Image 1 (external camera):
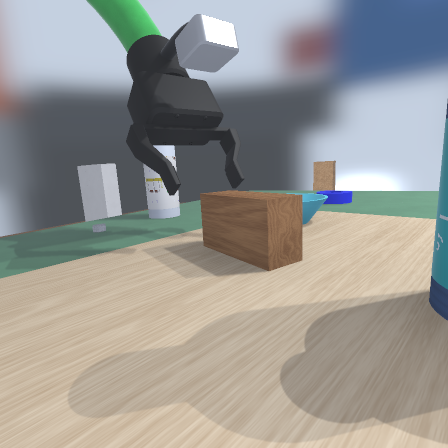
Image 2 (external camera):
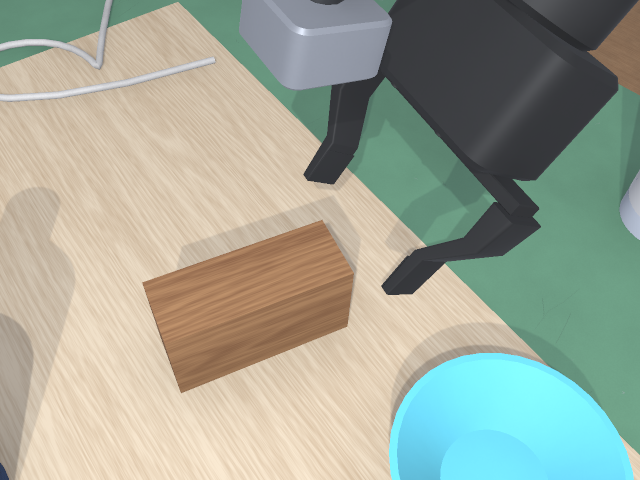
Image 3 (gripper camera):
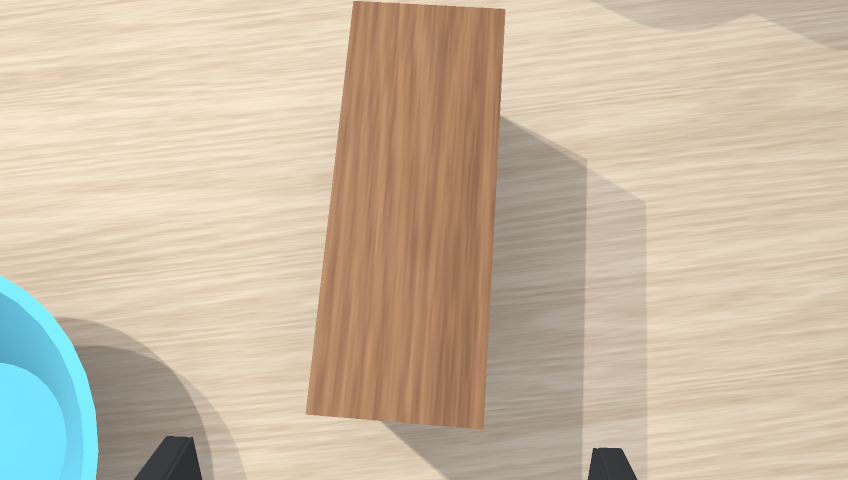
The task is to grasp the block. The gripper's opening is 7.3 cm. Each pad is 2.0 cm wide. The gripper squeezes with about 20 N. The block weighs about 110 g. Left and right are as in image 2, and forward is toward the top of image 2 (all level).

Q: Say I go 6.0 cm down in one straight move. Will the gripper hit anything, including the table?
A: Yes
